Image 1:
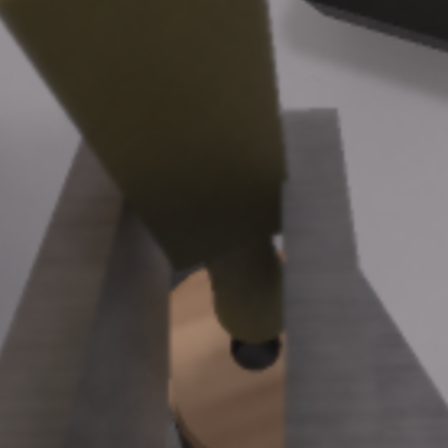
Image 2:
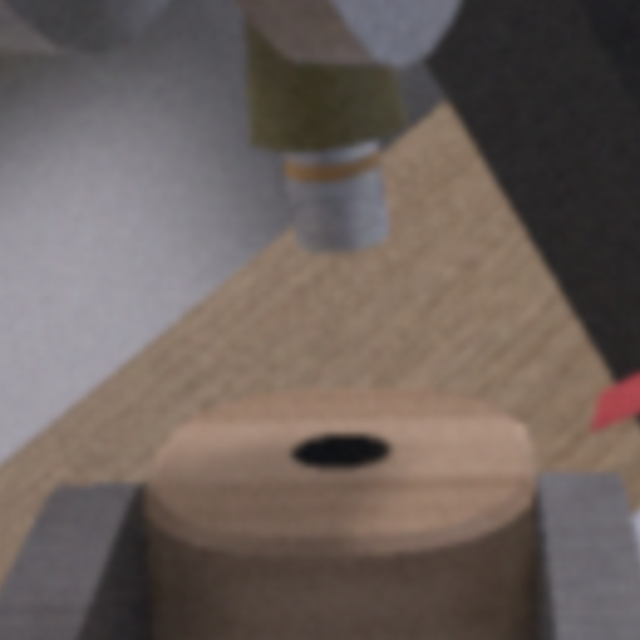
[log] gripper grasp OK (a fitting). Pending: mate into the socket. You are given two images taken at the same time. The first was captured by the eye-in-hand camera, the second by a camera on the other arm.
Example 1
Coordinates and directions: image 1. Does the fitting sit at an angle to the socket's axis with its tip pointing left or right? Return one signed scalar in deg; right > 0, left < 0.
4
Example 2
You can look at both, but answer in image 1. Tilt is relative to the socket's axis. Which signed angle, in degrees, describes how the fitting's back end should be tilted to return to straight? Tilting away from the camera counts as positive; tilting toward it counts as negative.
+4°
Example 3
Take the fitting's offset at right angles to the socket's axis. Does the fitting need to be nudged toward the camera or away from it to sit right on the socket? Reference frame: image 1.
Away from it
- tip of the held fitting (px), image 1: (262, 317)
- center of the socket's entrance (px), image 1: (255, 345)
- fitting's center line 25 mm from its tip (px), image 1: (220, 203)
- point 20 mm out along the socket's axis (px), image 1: (244, 247)
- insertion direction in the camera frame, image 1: [0.00, 0.59, 0.81]
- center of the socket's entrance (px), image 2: (341, 450)
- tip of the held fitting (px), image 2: (343, 238)
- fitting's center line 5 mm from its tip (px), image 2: (327, 121)
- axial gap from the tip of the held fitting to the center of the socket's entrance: 10 mm
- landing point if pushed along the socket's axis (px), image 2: (351, 464)
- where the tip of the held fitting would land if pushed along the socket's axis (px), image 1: (267, 360)
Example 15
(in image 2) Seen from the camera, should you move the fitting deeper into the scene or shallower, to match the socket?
Deeper
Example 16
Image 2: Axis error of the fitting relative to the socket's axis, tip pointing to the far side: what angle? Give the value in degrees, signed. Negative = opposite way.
3
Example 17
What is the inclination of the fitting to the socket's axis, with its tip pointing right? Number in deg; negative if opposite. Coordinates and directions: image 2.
5
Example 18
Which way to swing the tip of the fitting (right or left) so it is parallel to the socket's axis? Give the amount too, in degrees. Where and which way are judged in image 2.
5° left
